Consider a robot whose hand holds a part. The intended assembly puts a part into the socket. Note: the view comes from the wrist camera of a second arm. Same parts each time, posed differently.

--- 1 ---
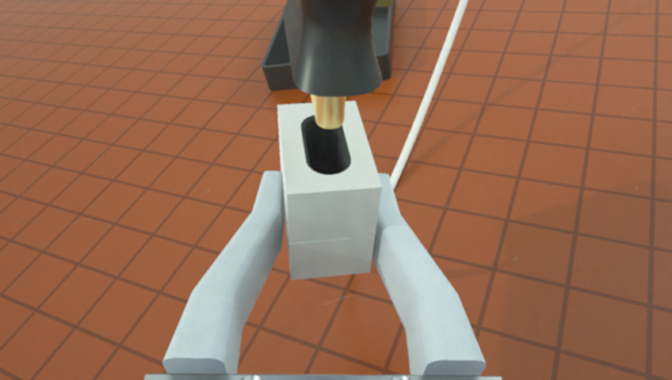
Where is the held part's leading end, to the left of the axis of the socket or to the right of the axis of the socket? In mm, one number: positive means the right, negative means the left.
0
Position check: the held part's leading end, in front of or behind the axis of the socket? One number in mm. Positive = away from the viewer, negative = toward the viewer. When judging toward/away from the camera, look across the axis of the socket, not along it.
0
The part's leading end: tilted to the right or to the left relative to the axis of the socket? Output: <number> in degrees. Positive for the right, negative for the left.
0
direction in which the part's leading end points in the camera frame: [-0.04, 0.72, 0.70]
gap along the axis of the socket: 14 mm

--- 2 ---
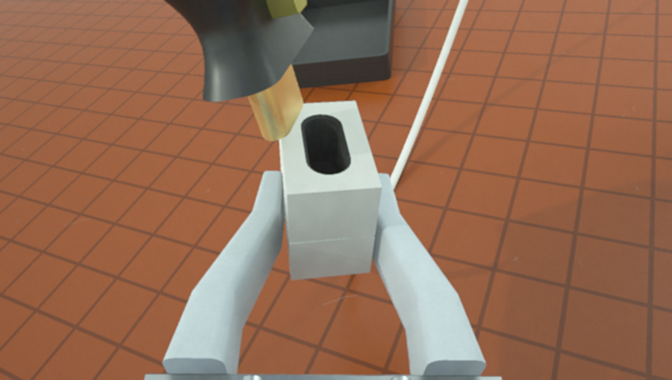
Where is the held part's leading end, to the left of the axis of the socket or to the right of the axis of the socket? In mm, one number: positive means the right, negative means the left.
-12
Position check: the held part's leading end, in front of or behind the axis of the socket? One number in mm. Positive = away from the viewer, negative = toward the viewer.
1
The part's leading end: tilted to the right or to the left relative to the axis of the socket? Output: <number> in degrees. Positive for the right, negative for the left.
16
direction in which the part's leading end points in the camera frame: [0.24, 0.81, 0.54]
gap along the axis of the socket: 7 mm

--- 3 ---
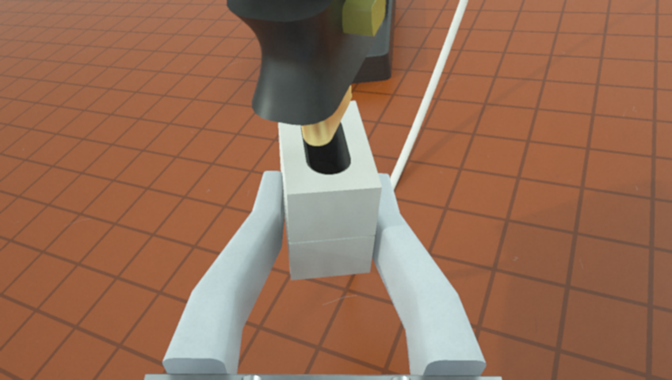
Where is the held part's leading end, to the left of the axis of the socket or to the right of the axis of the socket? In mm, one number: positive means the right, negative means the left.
1
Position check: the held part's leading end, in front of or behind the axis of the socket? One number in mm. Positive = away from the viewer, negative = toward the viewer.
-4
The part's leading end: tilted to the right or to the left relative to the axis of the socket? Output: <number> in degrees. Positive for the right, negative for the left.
6
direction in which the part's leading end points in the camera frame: [0.06, 0.66, 0.75]
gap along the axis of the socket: 12 mm

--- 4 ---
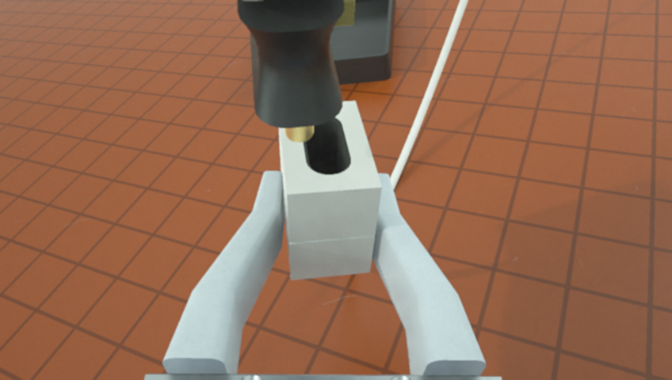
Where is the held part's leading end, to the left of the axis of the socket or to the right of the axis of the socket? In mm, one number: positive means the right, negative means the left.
-8
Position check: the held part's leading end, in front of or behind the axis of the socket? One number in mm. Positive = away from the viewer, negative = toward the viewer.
-1
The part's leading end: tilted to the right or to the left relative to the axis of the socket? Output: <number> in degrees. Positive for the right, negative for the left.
2
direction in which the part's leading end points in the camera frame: [0.00, 0.62, 0.78]
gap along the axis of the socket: 11 mm

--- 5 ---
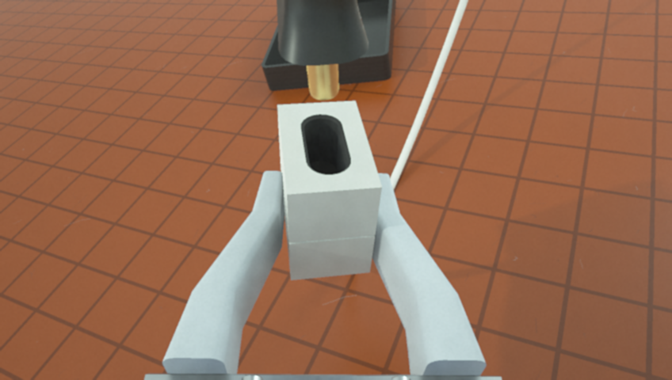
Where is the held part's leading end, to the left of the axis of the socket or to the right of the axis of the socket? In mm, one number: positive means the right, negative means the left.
-1
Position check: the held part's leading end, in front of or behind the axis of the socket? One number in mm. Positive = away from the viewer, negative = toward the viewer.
5
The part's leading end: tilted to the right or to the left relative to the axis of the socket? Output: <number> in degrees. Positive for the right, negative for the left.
4
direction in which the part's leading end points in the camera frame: [0.03, 0.69, 0.72]
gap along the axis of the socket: 20 mm

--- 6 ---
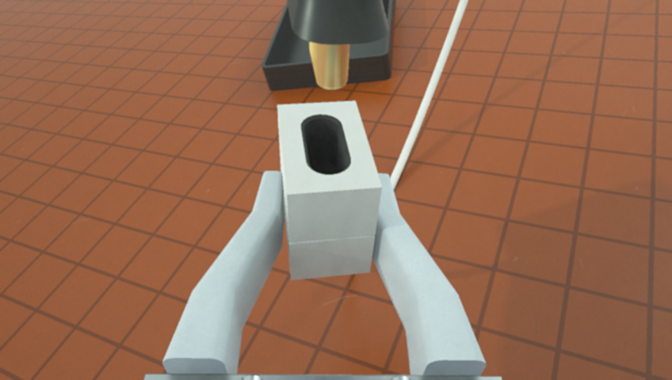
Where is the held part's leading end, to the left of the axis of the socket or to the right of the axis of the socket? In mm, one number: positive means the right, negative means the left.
0
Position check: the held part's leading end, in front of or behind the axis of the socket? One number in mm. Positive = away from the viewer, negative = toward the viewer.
-1
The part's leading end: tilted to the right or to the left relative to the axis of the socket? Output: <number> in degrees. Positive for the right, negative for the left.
0
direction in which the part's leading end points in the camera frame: [-0.04, 0.72, 0.69]
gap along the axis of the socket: 26 mm

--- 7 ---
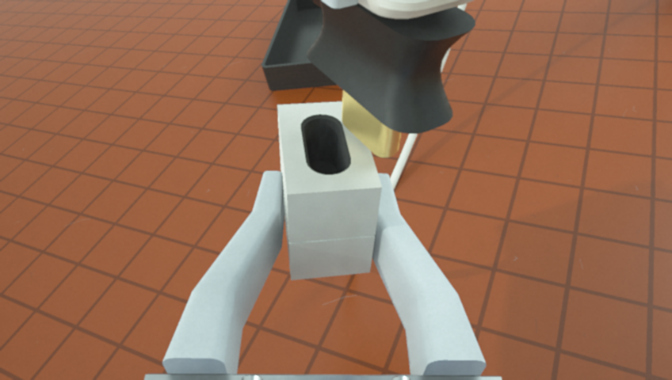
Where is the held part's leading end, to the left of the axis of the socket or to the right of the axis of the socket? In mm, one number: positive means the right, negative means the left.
13
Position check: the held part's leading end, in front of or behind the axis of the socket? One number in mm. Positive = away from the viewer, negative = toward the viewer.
3
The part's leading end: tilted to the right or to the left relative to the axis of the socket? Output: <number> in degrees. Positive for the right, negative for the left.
0
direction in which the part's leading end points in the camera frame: [-0.04, 0.72, 0.70]
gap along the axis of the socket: 1 mm

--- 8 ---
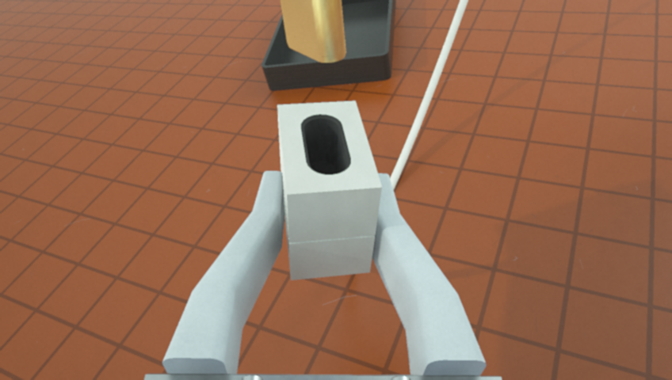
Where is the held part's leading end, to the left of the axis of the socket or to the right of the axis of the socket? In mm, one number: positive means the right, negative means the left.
-3
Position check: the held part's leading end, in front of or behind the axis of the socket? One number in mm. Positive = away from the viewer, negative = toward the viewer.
6
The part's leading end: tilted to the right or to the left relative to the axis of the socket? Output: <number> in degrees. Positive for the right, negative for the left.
8
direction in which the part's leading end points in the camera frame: [0.11, 0.82, 0.56]
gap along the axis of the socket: 27 mm
